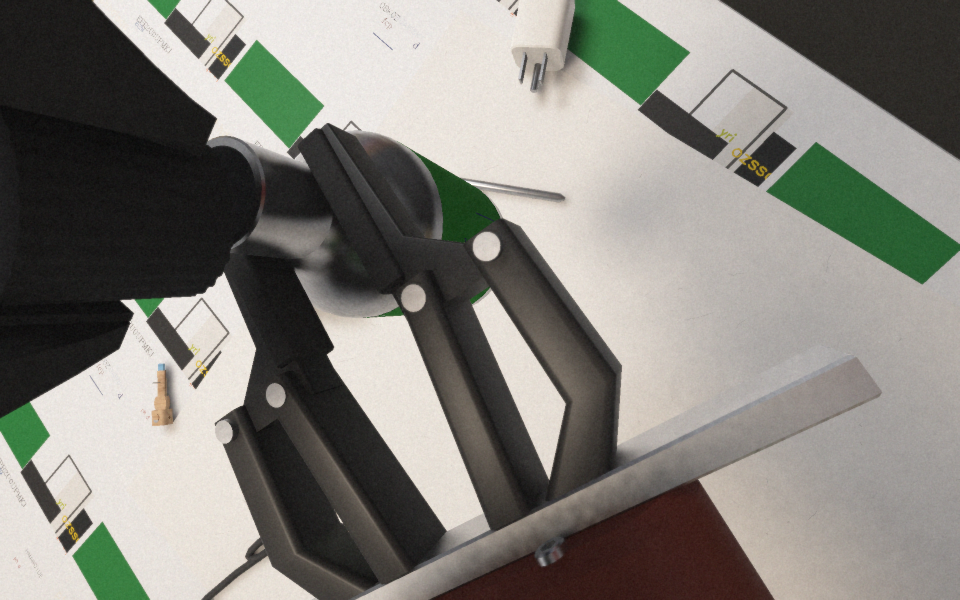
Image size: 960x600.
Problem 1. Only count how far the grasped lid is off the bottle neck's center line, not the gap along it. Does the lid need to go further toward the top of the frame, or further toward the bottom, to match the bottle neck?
Further toward the top

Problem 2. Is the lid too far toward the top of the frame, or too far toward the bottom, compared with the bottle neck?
Too far toward the bottom

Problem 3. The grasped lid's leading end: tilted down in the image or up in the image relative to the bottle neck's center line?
up

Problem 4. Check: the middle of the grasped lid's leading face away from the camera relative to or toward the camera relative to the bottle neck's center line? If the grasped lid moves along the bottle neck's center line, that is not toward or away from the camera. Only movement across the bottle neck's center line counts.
away

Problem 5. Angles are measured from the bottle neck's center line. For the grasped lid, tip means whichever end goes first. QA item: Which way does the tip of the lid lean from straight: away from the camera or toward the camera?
The tip leans 7° toward the camera.

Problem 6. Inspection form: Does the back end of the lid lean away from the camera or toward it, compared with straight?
The back end leans 7° away from the camera.

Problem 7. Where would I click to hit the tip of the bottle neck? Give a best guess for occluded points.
(218, 193)

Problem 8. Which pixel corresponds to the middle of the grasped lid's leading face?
(186, 218)

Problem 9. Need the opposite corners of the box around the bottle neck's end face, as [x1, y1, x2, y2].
[177, 135, 263, 250]

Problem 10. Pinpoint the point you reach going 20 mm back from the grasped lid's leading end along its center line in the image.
(26, 204)

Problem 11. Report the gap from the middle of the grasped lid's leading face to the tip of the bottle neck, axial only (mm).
3.7 mm

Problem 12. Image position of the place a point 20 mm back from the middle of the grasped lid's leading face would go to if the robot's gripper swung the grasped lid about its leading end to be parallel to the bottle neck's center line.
(37, 193)

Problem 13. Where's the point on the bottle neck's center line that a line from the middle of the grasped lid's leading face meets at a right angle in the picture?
(198, 188)

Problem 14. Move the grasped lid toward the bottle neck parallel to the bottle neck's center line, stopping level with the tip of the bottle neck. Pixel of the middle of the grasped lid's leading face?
(206, 221)

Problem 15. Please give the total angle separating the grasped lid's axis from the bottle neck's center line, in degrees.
9°
